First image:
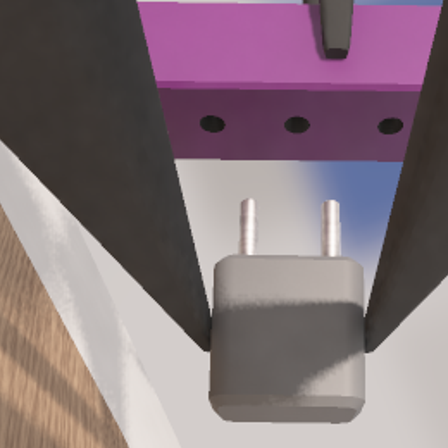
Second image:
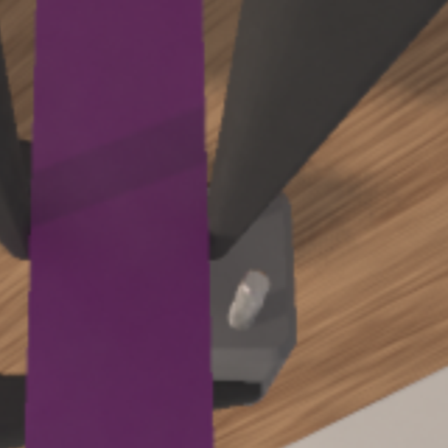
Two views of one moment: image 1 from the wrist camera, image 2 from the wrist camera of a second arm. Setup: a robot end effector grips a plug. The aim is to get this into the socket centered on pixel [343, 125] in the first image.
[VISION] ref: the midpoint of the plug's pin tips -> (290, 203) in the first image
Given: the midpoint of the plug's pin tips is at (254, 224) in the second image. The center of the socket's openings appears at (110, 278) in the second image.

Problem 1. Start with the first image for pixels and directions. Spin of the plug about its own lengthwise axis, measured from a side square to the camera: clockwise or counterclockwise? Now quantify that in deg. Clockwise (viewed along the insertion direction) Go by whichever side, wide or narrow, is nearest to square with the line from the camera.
counterclockwise, 0.2°
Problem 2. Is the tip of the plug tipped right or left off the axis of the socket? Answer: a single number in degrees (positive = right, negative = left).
0.5
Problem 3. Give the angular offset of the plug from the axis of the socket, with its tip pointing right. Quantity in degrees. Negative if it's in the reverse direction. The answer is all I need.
0.5
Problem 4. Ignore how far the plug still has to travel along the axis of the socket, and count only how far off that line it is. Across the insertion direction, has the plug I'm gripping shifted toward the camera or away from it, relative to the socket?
It has shifted away from the camera.
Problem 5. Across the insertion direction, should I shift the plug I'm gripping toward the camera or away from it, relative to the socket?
I should shift it toward the camera.
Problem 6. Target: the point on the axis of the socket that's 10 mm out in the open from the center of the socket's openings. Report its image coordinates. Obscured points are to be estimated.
(344, 169)
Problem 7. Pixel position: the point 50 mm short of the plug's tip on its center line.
(287, 409)
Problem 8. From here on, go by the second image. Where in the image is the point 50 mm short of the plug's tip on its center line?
(217, 326)
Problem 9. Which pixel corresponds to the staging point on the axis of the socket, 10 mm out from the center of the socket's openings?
(109, 302)
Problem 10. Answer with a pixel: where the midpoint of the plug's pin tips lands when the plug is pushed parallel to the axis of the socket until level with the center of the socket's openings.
(257, 213)
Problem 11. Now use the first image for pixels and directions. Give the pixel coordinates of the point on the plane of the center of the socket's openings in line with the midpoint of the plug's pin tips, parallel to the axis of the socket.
(290, 187)
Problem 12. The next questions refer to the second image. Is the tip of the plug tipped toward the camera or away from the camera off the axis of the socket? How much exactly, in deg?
toward, 0.5°
